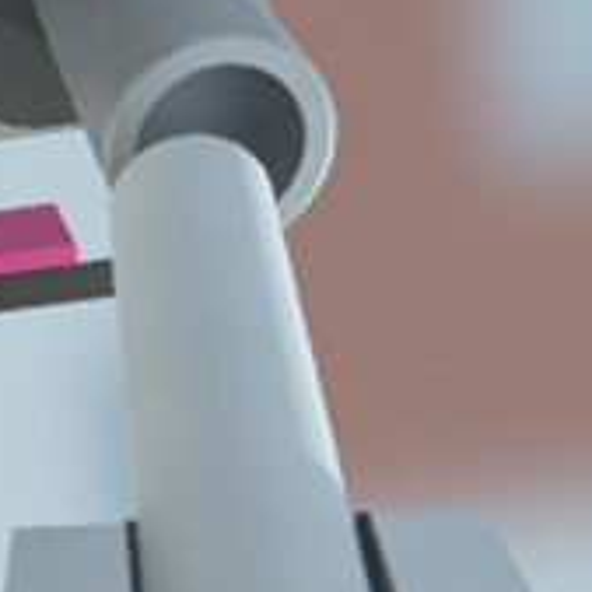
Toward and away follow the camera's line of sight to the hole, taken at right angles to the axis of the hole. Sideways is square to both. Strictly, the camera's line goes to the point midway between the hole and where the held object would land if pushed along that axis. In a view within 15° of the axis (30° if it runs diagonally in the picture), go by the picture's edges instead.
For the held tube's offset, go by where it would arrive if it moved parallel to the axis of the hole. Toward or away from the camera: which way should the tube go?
Toward the camera
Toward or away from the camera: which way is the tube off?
Away from the camera
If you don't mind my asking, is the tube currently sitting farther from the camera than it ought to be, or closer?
farther
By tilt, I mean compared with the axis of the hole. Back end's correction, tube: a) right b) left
a
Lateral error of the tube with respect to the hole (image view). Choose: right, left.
Left
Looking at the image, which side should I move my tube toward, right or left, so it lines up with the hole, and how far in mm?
Right, 4.4 mm
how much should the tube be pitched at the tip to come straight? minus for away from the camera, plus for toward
-3°
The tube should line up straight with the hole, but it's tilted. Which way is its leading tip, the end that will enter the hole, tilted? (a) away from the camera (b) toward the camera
b
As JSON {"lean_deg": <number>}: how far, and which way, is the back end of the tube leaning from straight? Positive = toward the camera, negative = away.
{"lean_deg": -3}
